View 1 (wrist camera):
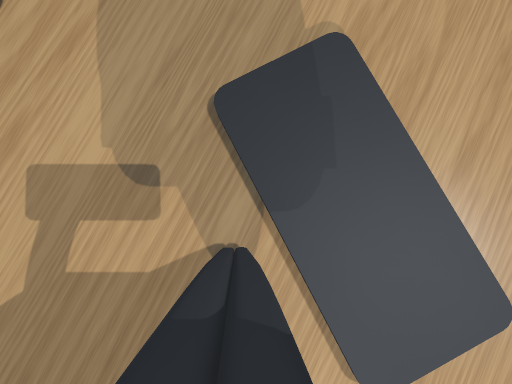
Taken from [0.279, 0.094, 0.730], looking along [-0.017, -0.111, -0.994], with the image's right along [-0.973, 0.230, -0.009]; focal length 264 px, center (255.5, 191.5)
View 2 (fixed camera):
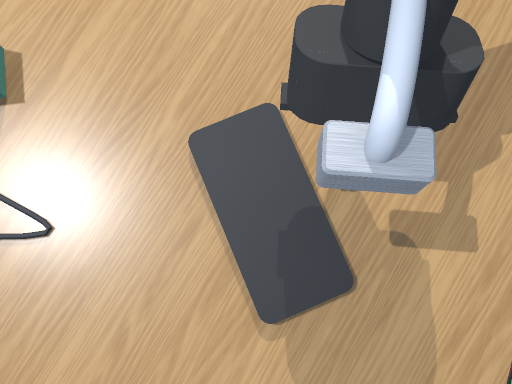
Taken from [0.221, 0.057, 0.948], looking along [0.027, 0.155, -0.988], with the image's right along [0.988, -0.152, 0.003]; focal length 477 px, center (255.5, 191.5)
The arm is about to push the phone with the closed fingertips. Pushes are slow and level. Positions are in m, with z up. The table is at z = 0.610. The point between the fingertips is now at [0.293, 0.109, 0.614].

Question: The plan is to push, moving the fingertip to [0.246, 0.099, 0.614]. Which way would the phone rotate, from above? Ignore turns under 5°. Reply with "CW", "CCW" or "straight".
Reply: straight
